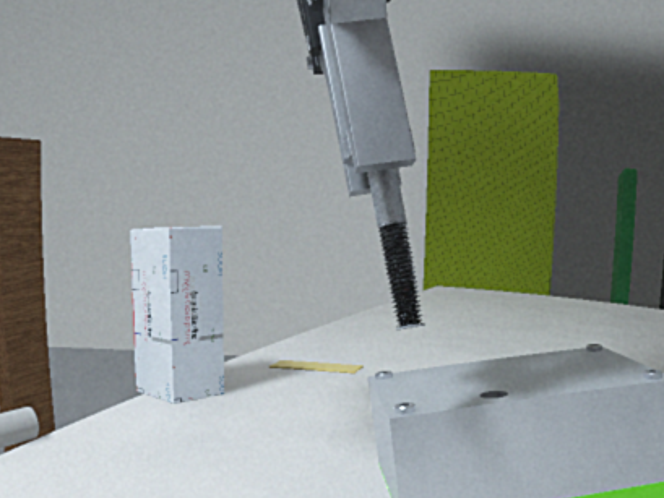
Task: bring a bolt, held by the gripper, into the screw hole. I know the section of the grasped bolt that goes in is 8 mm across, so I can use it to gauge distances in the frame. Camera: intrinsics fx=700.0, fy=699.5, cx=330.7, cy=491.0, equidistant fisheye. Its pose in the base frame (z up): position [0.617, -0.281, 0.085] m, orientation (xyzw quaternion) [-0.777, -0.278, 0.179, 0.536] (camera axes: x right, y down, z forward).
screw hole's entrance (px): (493, 394)
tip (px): (410, 327)
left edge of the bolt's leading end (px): (396, 330)
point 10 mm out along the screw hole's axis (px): (491, 362)
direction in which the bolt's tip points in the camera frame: [0.17, 0.97, 0.19]
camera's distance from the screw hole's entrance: 21.4 cm
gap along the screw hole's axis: 27 mm
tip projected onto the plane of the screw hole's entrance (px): (421, 425)
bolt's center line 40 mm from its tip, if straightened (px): (390, 175)
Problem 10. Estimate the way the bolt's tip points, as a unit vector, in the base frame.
[0.26, -0.02, -0.97]
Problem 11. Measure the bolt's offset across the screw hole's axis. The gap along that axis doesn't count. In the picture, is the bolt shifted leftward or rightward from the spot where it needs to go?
It's shifted leftward.
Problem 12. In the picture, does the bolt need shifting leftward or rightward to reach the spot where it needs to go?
It needs shifting rightward.
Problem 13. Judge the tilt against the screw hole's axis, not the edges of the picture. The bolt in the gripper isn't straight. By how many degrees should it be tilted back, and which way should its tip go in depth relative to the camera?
10°, tip away from the camera
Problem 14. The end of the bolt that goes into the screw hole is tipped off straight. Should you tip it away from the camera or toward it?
away
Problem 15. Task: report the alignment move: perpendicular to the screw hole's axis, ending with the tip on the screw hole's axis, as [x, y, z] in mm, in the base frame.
[5.3, 32.9, 4.3]
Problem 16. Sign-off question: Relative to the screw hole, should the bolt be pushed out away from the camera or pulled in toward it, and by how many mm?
Out away from the camera, 26 mm
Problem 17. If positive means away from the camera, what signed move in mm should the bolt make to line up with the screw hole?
+26 mm
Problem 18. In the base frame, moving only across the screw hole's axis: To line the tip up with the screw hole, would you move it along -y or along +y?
+y
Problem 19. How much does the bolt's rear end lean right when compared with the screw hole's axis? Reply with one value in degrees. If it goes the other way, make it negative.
-3
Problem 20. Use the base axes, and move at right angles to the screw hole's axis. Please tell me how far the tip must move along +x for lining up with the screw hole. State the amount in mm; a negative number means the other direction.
+5
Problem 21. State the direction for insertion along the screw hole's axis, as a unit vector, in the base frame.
[0.12, 0.11, -0.99]
